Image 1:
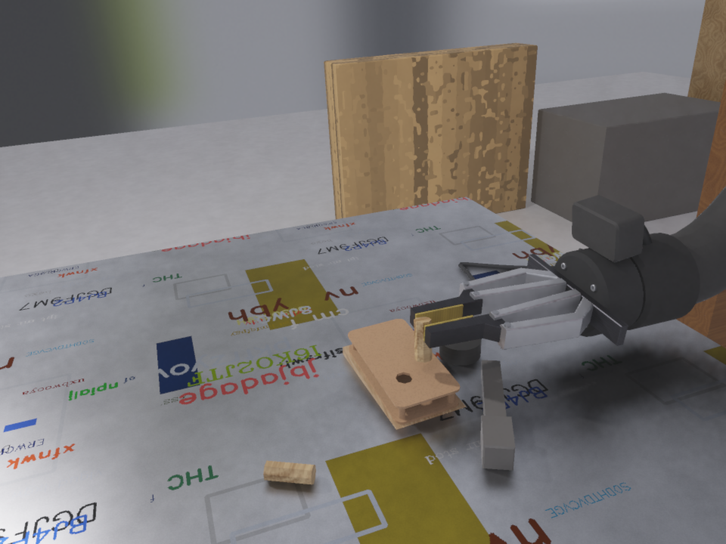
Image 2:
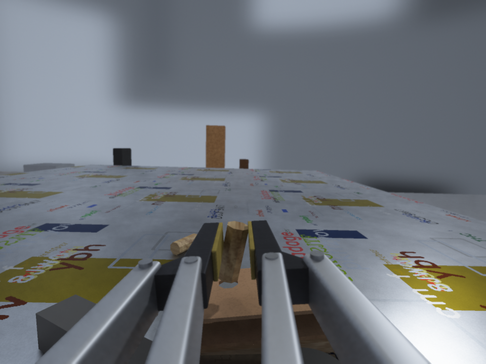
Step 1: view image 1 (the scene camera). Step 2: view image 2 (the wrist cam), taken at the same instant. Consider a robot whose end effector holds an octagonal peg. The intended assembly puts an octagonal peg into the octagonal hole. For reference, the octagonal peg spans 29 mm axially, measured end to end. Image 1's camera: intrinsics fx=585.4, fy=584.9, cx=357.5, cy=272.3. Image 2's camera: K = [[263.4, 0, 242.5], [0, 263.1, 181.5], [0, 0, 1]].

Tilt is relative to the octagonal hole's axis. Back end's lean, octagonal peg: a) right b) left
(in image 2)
a
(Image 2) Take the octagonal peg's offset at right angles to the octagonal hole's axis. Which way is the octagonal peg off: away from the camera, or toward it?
toward
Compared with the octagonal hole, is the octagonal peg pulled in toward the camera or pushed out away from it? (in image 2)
Pulled in
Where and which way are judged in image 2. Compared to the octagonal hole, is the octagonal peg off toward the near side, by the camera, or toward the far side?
Toward the near side, 14.8 mm.
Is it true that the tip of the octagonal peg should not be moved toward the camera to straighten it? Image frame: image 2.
No
